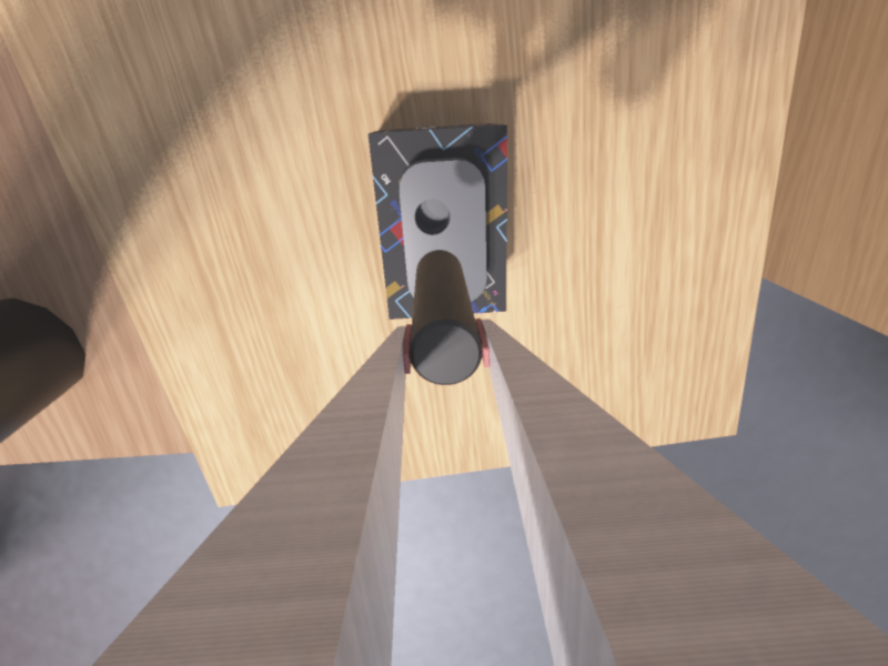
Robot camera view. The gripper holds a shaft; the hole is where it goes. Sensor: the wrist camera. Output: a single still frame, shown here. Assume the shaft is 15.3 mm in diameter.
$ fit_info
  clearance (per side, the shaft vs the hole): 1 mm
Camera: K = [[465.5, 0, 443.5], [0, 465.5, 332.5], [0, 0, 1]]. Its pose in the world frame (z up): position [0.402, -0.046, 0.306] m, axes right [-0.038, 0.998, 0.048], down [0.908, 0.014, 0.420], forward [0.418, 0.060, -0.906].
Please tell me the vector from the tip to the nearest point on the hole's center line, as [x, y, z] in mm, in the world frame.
[-2.7, -0.3, 0.0]
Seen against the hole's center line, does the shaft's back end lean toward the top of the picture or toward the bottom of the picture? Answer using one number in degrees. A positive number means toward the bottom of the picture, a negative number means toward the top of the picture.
-2
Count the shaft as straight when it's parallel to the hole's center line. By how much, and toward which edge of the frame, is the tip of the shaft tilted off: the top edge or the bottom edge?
2° toward the bottom edge
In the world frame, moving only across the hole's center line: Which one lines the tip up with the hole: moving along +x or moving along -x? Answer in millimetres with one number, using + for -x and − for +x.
+2.7
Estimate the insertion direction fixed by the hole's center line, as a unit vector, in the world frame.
[0.00, 0.00, -1.00]
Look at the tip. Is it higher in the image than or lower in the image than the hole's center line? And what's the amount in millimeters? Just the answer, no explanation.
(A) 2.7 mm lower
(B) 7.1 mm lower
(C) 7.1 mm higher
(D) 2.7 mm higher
A
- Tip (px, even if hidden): x=439, y=271
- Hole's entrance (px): x=432, y=217
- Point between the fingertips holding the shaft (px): x=444, y=329
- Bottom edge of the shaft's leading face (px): x=439, y=291
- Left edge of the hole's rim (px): x=414, y=217
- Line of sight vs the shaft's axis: 16 degrees
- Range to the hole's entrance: 23.1 cm
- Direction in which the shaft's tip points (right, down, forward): [-0.03, -0.39, 0.92]
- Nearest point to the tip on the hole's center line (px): x=438, y=263
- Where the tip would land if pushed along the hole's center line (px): x=432, y=223
